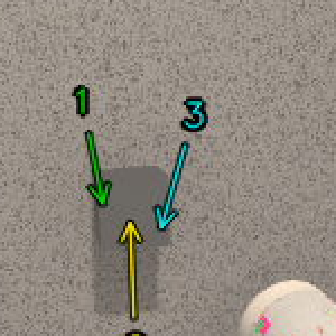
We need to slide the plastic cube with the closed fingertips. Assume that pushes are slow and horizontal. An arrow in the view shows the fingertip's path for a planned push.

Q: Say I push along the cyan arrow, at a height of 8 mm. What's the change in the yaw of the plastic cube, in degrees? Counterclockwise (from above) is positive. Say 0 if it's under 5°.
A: -11
